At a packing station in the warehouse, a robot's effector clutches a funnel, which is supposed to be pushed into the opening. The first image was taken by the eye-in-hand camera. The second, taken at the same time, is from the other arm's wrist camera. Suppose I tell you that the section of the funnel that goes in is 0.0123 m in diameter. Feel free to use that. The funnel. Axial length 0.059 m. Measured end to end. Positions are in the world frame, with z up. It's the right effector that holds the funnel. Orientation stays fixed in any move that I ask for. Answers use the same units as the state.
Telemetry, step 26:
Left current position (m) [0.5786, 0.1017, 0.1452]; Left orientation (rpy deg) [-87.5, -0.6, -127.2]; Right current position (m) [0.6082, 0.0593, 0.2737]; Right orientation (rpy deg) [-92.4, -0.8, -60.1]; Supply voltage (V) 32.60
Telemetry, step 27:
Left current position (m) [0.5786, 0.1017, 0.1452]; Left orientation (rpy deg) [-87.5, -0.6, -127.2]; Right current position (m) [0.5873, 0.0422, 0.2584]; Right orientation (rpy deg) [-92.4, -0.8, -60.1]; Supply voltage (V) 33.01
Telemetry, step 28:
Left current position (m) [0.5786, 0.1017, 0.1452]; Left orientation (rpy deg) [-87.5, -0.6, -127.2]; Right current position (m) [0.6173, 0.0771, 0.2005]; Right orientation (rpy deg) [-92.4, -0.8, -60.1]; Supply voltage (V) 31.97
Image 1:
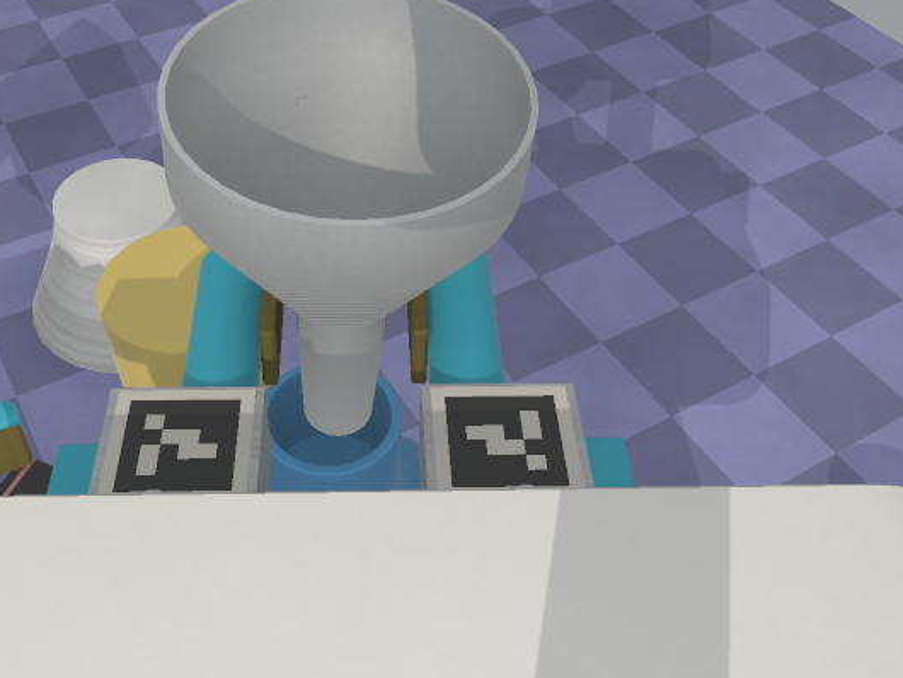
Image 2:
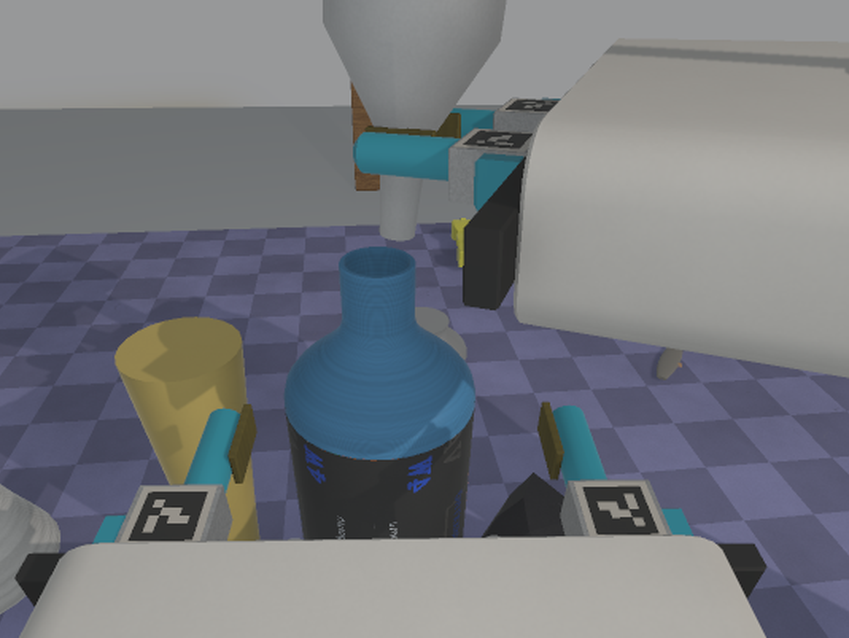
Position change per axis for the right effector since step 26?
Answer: [0.0091, 0.0178, -0.0732]
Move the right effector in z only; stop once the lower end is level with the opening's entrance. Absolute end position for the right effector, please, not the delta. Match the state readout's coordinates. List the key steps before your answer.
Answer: Now at [0.6173, 0.0771, 0.2005]
Move by [0.0000, 0.0000, -0.0088]
x: 0.6173 + 0.0000 = 0.6173
y: 0.0771 + 0.0000 = 0.0771
z: 0.2005 - 0.0088 = 0.1917
Answer: [0.6173, 0.0771, 0.1917]
